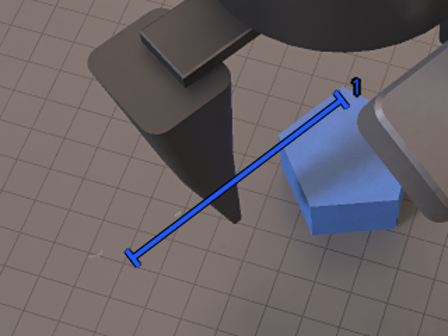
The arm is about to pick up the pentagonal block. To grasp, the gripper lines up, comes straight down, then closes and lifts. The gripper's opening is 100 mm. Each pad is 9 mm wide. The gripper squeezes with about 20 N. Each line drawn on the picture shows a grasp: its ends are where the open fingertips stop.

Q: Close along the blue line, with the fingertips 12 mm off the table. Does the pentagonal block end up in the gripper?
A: No
